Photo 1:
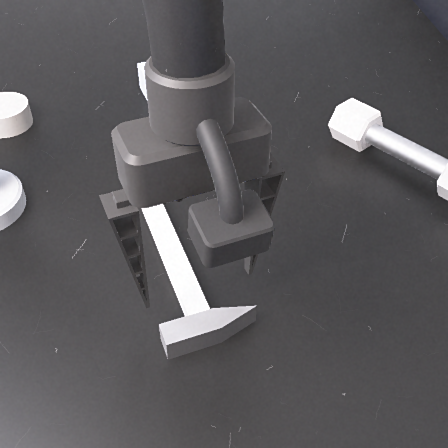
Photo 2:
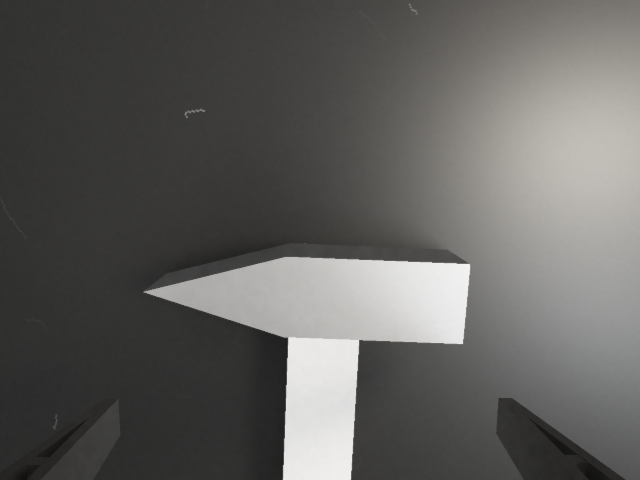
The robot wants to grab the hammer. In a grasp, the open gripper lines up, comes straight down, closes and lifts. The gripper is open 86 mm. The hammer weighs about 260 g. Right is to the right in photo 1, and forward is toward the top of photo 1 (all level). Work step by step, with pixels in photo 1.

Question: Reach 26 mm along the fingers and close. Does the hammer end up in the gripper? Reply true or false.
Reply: Open fingertips: (151, 322) and (245, 291)
Their height above the table: 11 mm
Way in: clear.
The fingers overlap it by 4 mm from their tips.
Width at the pads: 18 mm
Once gripped, the pads press on it head-on.
Weight: about 260 g
Center of mass: (193, 309), 3 mm horizontally from the middle of where it's gripped
The pads can hold that.
Answer: true
